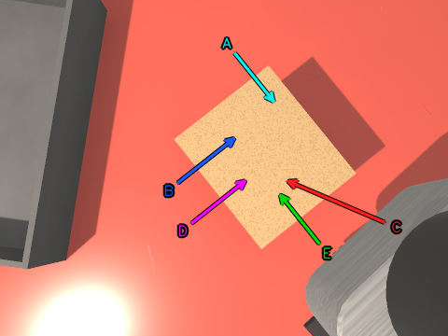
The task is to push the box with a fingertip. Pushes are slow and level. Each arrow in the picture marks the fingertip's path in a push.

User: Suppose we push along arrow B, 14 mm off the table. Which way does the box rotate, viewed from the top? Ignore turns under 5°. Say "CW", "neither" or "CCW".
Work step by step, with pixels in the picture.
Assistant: The push goes from (178, 182) to (233, 138).
In the picture, it goes mostly right.
The center of mass is at (261, 164). Projected to the push's height, it's at (259, 168).
The push's line passes above the center of mass.
Pushing right, above the center of mass, turns it clockwise.
Answer: CW
